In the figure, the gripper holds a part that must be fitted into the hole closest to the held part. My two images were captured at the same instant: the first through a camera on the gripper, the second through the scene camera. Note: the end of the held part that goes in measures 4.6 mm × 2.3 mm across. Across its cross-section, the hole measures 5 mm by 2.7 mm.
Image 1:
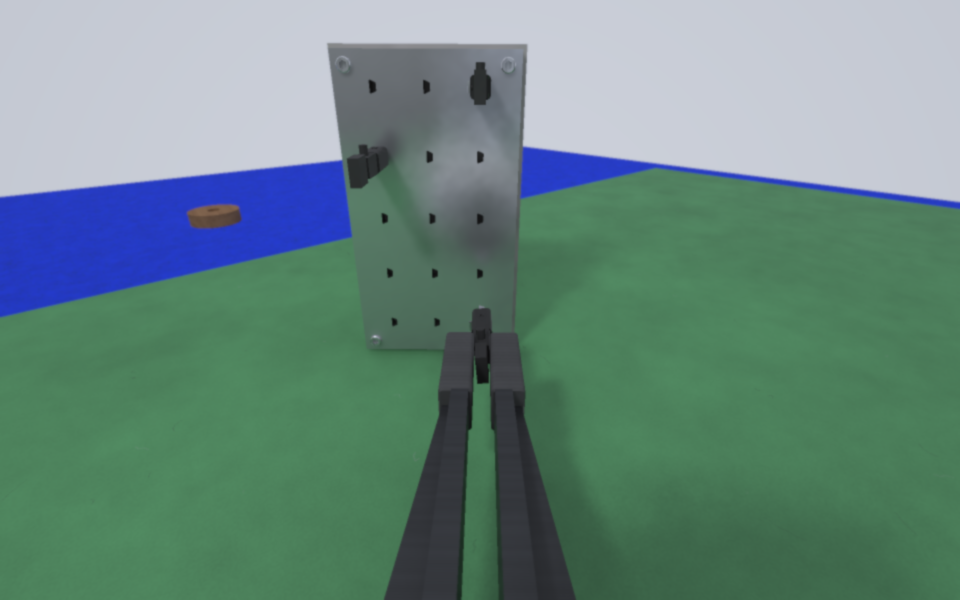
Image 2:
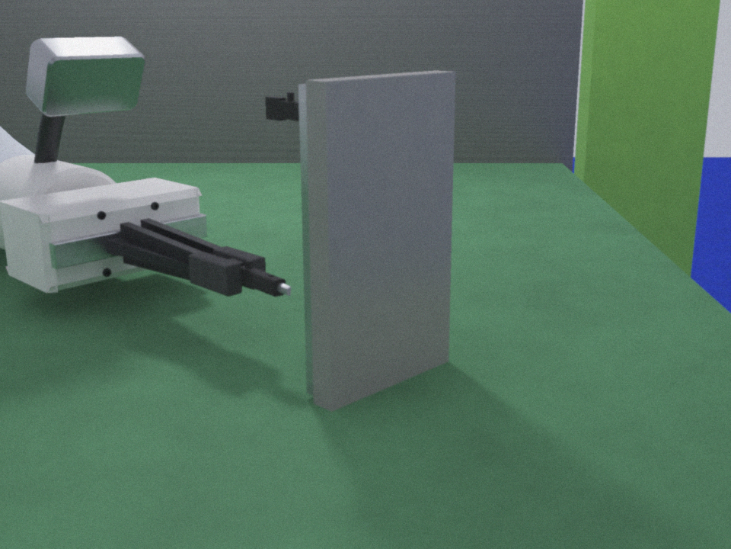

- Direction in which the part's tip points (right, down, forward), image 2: [0.71, 0.24, -0.66]
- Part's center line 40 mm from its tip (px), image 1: (481, 361)
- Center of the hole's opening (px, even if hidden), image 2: (331, 294)
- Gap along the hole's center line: 28.0 mm
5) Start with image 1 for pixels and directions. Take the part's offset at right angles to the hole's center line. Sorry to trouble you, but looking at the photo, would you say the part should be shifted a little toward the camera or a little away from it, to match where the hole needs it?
toward
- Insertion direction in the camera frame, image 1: [0.01, -0.44, 0.90]
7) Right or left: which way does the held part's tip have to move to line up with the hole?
Left
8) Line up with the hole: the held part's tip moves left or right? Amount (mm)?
Left, 1.2 mm
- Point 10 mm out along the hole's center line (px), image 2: (316, 289)
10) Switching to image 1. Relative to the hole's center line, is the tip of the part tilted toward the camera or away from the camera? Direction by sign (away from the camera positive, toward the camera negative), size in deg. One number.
2
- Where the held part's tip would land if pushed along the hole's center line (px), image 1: (482, 282)
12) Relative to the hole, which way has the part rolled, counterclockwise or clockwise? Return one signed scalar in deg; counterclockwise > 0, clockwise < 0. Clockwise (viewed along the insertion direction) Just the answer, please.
5
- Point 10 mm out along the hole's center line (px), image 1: (479, 282)
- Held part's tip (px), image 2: (288, 291)
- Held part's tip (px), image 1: (482, 310)
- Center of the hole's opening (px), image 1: (479, 273)
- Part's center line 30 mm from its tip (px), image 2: (249, 276)
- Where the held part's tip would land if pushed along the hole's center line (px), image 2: (329, 305)
